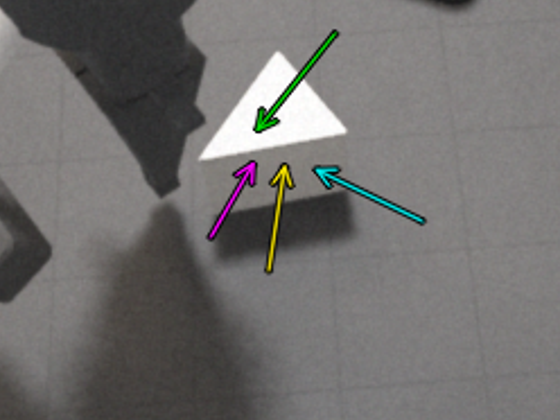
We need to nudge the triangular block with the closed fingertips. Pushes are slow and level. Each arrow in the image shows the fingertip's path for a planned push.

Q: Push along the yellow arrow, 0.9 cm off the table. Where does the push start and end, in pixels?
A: From (268, 270) to (284, 166)

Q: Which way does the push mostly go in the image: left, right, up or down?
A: up

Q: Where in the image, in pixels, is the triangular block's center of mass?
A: (279, 143)

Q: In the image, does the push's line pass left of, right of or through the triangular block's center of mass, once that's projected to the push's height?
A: Through it

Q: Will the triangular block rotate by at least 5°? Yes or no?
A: No
